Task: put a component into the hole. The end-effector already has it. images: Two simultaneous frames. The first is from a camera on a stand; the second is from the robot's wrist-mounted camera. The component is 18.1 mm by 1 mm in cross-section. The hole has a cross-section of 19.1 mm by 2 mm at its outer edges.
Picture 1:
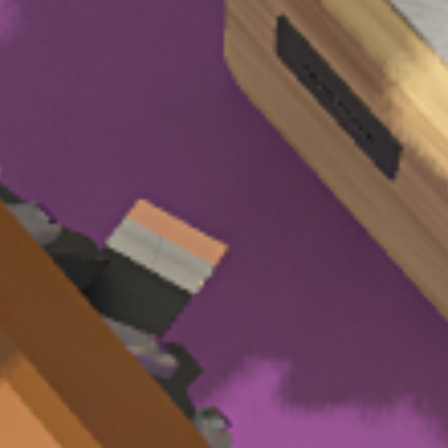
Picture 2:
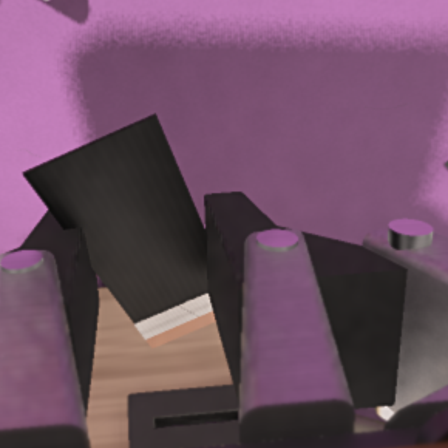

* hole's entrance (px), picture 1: (334, 100)
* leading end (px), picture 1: (184, 224)
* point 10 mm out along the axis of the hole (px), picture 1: (288, 133)
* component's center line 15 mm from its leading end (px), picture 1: (131, 293)
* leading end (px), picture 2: (195, 327)
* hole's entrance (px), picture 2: (196, 418)
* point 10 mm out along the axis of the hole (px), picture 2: (197, 402)
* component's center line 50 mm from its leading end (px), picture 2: (89, 145)
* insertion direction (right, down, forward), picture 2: [0.04, 0.69, 0.72]
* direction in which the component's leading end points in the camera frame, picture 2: [0.31, 0.65, 0.69]
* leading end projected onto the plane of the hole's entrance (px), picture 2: (193, 393)
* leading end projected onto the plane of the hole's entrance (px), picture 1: (333, 115)
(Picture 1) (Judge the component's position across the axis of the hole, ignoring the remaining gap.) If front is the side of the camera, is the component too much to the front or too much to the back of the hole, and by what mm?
Too much to the back, 5 mm.
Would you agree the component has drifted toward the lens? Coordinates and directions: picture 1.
No
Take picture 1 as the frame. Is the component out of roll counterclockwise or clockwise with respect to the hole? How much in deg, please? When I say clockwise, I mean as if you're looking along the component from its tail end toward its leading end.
counterclockwise, 11°
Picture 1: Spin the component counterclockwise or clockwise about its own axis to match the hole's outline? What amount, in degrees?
clockwise, 11°
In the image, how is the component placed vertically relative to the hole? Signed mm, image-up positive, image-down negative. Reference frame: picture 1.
-2 mm
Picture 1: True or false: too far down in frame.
True
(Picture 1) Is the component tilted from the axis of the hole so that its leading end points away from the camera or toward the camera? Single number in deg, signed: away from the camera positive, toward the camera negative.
4
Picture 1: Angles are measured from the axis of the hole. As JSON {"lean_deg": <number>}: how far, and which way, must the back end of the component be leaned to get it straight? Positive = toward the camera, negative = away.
{"lean_deg": -4}
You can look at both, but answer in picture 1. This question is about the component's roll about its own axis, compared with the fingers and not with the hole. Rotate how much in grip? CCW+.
-11°
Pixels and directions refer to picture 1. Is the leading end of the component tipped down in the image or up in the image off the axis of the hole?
up
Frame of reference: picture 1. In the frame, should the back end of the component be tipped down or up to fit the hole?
up
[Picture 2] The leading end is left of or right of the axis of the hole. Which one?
left
